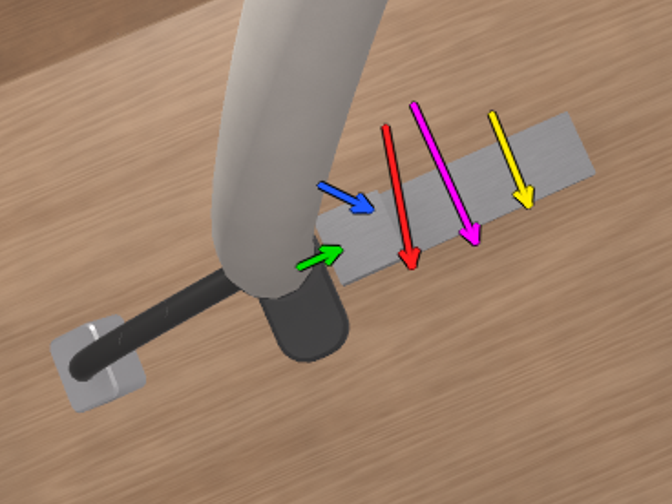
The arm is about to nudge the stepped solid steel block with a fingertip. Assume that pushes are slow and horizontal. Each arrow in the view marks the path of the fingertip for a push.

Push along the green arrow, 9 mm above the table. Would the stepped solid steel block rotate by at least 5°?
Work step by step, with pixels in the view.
The push goes from (299, 267) to (338, 249).
In the view, it goes mostly right.
The center of mass is at (422, 212).
The push's line passes through the center of mass.
Pushing right, through the center of mass, slides it with almost no turn.
Answer: No.
